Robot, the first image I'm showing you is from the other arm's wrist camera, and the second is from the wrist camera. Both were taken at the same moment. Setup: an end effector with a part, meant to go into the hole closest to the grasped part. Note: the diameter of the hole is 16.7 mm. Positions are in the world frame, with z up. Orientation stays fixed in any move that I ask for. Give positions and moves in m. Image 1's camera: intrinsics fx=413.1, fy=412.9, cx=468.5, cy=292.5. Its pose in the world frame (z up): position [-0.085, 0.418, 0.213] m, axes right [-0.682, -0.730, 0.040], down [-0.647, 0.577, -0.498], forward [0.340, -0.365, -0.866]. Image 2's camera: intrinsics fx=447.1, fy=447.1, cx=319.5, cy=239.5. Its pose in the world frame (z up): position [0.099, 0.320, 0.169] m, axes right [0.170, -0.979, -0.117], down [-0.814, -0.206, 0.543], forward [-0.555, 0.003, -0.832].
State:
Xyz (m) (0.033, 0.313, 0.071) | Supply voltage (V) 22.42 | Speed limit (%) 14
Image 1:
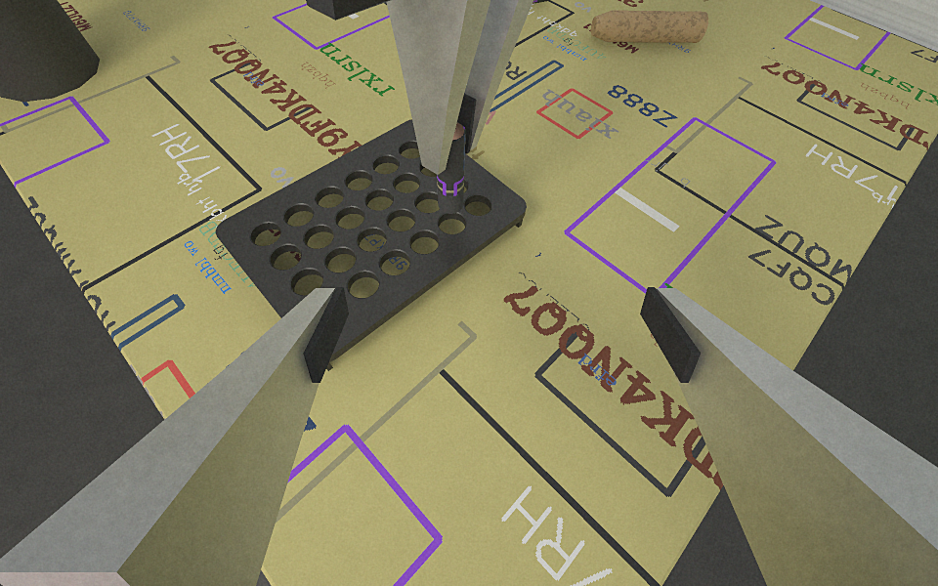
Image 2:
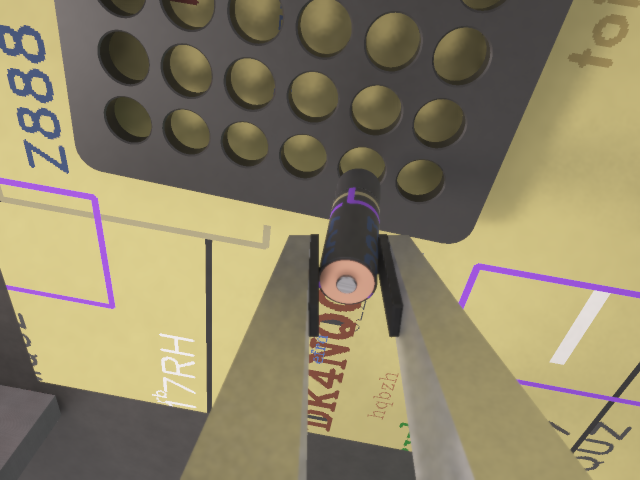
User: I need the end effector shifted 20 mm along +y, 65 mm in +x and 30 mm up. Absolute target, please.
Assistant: (0.098, 0.333, 0.101)

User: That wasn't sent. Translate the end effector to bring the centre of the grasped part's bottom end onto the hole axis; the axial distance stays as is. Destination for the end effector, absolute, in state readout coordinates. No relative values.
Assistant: (0.032, 0.312, 0.071)
